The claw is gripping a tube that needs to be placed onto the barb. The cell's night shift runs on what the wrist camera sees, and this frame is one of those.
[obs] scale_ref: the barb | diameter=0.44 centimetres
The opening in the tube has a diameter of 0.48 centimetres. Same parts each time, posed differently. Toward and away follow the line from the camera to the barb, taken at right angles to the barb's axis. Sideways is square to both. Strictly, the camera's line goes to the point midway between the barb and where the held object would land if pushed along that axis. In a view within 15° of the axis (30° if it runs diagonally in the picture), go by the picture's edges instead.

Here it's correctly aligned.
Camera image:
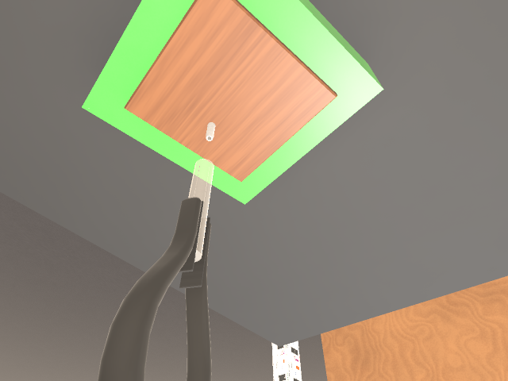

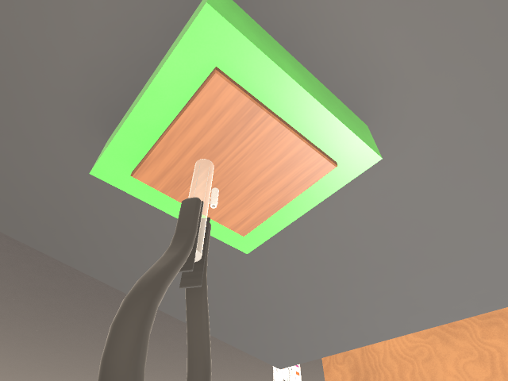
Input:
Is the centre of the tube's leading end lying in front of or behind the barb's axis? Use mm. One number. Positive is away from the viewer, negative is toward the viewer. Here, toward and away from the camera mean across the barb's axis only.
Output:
-29.4

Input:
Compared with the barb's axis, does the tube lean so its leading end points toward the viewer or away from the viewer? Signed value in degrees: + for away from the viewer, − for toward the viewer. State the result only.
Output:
0

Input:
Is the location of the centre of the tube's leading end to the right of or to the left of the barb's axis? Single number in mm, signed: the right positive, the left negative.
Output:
-7.4
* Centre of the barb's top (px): (213, 206)
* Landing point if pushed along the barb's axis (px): (205, 162)
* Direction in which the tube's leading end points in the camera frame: [0.00, -0.68, 0.73]

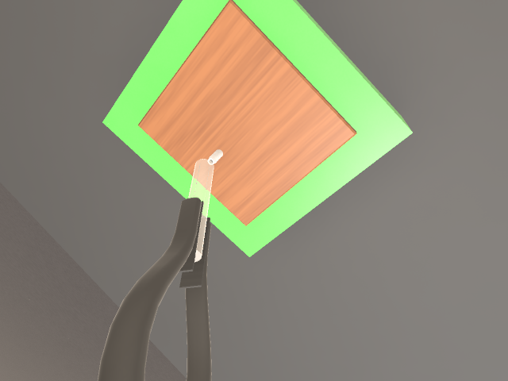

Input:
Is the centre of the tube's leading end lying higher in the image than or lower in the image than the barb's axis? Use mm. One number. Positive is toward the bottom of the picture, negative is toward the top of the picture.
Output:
0.2

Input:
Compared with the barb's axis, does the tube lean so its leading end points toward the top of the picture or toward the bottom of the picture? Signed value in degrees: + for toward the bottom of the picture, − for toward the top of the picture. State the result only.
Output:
-17

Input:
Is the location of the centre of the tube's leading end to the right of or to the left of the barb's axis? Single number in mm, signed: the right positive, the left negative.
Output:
-1.1
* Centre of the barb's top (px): (210, 161)
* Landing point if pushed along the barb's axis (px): (208, 161)
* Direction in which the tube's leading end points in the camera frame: [0.00, -0.68, 0.73]

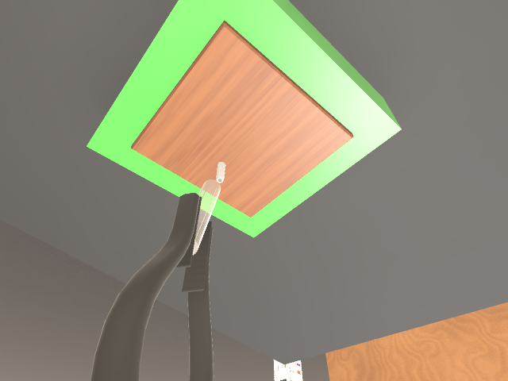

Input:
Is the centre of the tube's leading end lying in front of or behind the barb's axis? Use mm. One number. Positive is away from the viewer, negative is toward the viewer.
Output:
1.8

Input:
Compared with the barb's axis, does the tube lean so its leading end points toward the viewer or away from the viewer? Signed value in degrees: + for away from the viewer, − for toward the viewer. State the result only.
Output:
18

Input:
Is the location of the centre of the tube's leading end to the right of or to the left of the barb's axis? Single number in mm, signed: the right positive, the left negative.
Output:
-3.4
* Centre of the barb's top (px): (219, 180)
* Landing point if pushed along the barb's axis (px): (212, 182)
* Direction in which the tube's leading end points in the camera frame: [0.07, -0.41, 0.91]

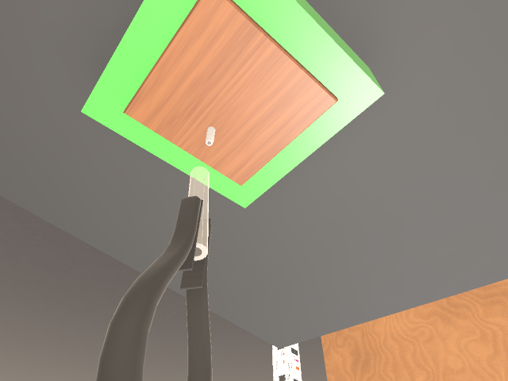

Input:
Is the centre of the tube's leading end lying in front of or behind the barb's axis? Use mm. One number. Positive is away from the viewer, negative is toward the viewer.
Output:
4.2

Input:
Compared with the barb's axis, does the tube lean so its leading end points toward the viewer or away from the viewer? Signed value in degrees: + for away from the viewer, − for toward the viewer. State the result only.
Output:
8

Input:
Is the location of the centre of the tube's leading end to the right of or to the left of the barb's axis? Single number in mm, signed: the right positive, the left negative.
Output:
-1.9
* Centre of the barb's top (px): (209, 142)
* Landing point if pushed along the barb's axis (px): (204, 148)
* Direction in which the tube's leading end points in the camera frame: [-0.10, -0.58, 0.81]

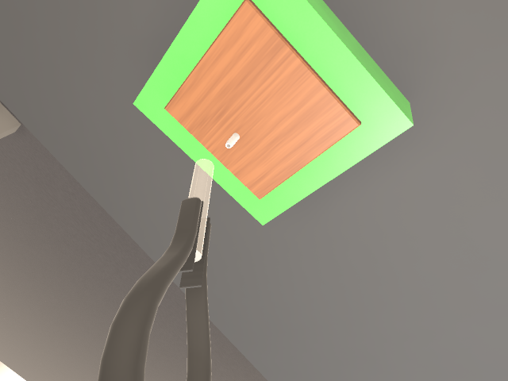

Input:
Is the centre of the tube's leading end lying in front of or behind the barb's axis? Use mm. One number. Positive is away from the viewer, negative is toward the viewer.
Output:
-2.6

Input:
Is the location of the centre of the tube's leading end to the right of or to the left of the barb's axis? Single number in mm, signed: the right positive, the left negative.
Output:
-2.4
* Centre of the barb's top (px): (228, 145)
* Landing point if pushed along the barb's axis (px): (227, 139)
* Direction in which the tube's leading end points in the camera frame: [0.00, -0.68, 0.73]

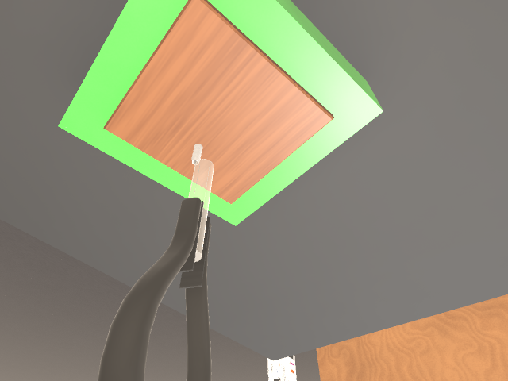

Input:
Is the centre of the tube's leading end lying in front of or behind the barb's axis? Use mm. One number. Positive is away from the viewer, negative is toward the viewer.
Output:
-2.3

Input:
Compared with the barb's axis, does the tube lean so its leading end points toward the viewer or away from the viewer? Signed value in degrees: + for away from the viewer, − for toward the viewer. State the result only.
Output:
0

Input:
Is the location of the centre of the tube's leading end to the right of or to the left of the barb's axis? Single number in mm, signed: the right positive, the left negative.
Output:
4.7
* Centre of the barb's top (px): (195, 162)
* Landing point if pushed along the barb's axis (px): (205, 160)
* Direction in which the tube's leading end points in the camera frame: [0.00, -0.68, 0.73]

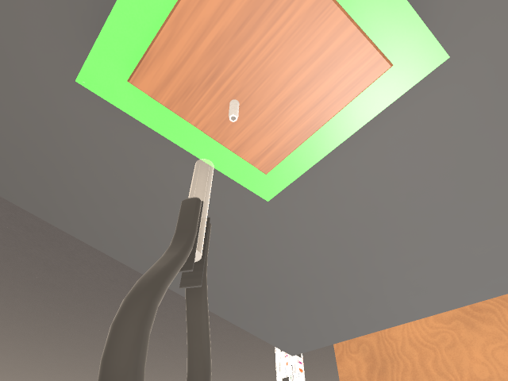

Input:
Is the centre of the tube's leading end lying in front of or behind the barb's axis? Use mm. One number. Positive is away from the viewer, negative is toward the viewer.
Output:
28.1

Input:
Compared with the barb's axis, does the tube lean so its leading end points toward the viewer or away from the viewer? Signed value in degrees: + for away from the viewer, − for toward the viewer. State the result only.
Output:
0

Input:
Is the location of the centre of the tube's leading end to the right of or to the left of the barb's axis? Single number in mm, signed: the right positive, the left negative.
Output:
-9.9
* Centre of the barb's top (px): (233, 118)
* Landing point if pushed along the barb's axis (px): (204, 165)
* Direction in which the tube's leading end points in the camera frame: [0.00, -0.68, 0.73]
